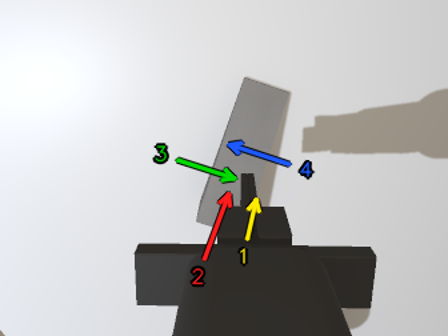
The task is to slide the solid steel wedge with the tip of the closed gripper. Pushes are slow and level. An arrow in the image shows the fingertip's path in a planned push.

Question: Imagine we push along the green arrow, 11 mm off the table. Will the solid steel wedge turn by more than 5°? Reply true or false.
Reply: true
